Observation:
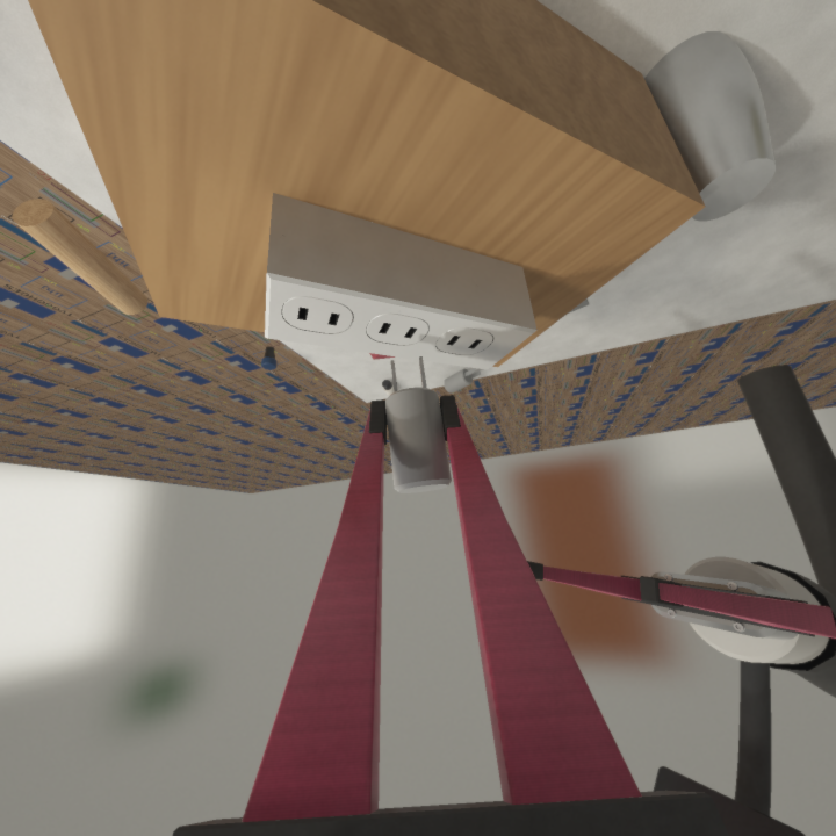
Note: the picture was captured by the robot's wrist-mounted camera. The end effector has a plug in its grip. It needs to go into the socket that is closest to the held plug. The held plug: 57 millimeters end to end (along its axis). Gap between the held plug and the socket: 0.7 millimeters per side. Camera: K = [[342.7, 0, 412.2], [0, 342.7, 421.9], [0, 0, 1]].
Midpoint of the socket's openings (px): [398, 330]
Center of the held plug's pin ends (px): [406, 361]
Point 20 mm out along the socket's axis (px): [400, 369]
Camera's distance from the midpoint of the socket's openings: 16.4 cm
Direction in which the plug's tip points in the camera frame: [-0.12, -0.95, 0.30]

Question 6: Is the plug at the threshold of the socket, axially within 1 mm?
No
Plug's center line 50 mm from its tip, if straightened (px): [415, 470]
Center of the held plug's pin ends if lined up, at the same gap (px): [400, 360]
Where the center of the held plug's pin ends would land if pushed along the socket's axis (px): [404, 331]

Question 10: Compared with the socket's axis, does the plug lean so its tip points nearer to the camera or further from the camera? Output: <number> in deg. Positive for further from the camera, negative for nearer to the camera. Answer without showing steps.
-1

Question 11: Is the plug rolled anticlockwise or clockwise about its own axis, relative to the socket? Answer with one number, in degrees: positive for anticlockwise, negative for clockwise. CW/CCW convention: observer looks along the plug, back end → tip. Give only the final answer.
24

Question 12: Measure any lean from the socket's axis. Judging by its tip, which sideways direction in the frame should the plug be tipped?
Right

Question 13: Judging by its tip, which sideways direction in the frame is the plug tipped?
Left

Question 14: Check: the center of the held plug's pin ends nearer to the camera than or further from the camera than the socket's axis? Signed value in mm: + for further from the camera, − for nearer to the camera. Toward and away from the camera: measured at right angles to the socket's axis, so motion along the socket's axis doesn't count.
1.2
